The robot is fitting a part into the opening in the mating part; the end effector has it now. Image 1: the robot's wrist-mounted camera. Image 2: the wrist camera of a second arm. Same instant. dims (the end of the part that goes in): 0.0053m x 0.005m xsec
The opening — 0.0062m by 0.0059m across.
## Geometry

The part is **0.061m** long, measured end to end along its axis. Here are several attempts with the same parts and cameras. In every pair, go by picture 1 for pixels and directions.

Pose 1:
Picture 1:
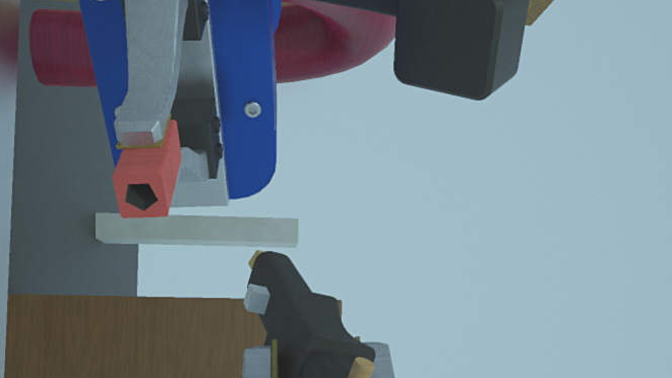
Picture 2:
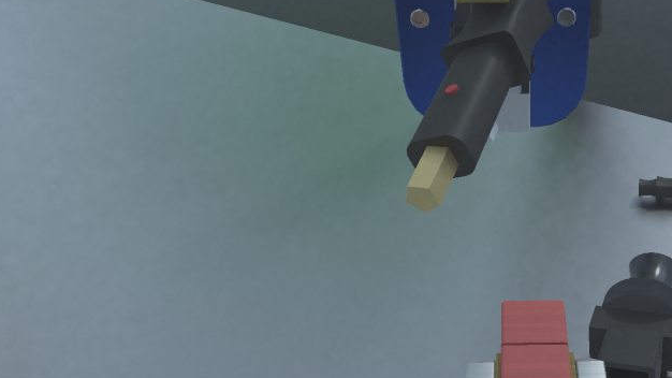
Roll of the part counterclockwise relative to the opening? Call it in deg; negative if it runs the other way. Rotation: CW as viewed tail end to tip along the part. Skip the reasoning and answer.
-22
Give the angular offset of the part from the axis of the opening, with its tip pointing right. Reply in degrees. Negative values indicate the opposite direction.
-9
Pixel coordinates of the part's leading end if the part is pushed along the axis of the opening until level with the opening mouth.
[261, 258]

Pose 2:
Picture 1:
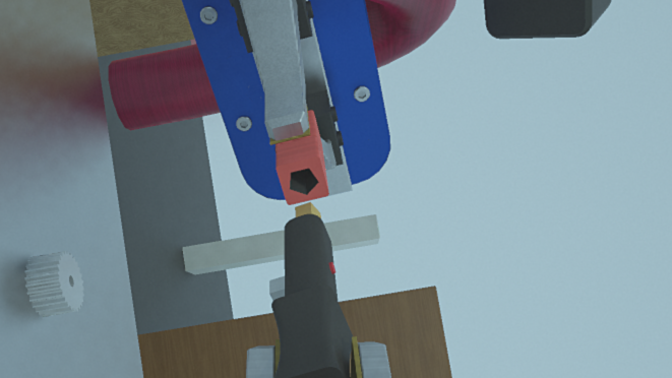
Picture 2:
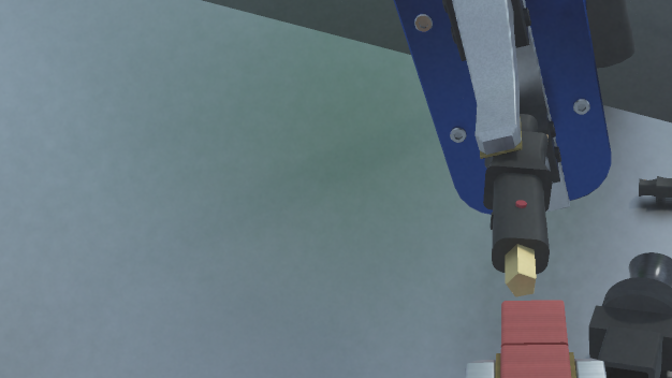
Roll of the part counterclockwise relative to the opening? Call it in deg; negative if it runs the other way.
6
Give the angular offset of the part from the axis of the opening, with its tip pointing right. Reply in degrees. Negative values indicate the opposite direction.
1
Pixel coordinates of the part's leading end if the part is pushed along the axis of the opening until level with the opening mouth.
[304, 188]

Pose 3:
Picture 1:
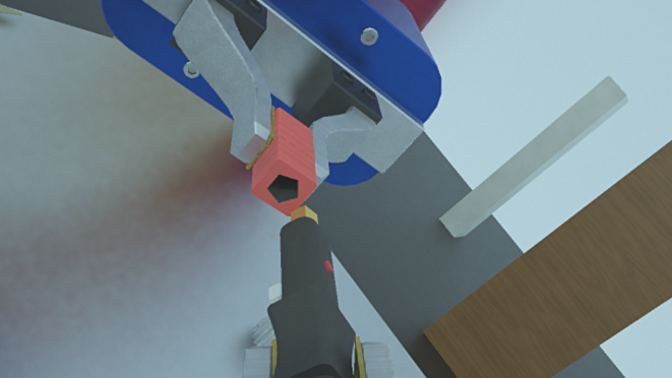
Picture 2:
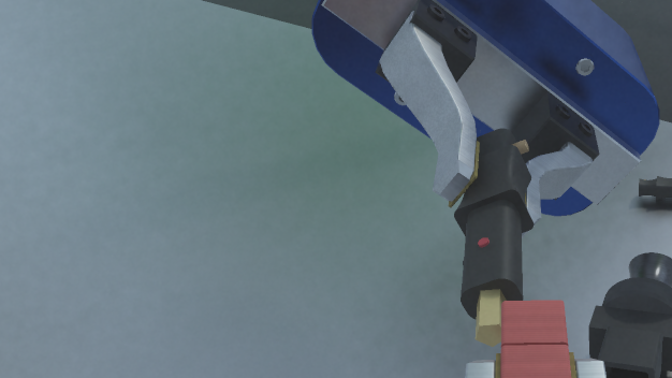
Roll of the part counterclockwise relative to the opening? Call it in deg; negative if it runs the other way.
-23
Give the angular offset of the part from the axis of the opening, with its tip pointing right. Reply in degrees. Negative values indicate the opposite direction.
-1
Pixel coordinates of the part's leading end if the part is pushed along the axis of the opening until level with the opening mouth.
[303, 215]

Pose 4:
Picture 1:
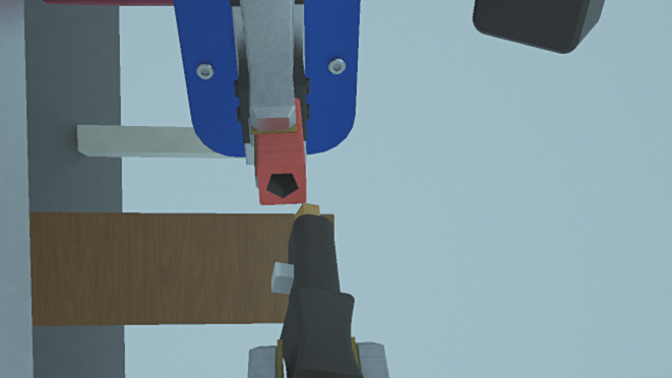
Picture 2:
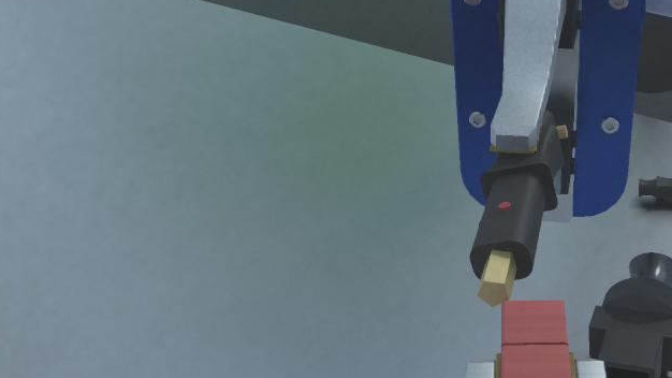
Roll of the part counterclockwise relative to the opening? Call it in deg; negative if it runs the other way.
-13
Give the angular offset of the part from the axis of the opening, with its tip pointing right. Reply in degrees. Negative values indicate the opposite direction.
1
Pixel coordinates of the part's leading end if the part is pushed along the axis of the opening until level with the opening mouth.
[308, 208]

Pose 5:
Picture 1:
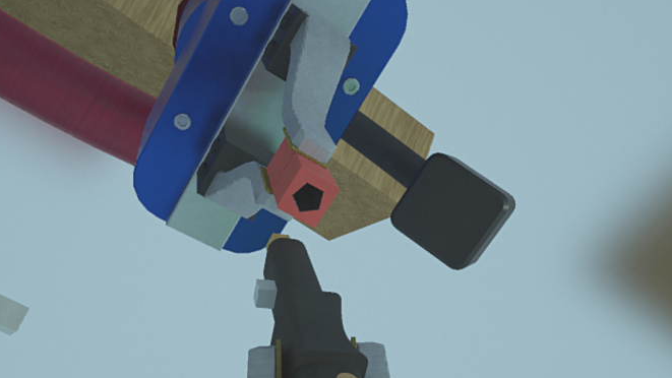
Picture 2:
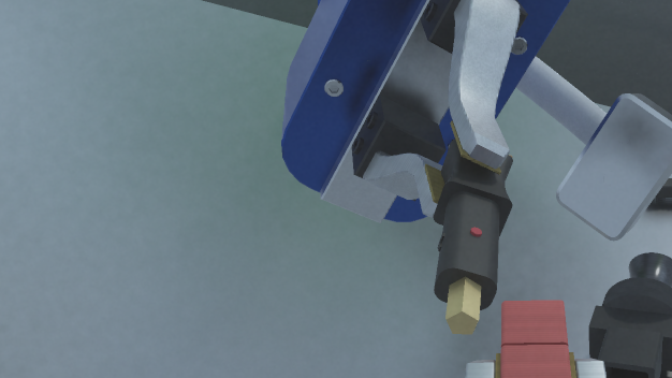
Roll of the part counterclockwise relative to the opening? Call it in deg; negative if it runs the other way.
21
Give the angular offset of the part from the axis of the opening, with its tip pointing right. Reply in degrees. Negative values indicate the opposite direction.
-1
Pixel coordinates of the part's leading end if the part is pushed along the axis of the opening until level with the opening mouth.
[278, 242]
